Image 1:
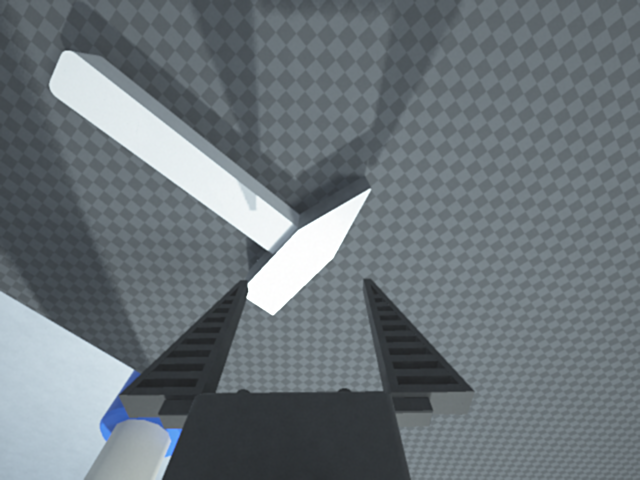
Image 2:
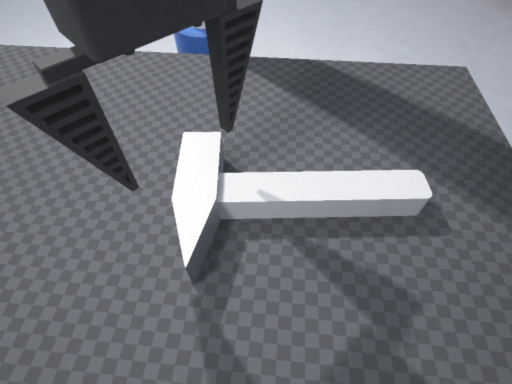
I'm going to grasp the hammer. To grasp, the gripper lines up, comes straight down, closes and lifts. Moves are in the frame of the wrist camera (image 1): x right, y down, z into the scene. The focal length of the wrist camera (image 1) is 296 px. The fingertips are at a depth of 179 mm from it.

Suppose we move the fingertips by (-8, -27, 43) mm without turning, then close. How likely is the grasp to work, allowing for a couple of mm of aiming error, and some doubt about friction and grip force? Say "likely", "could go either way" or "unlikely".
could go either way
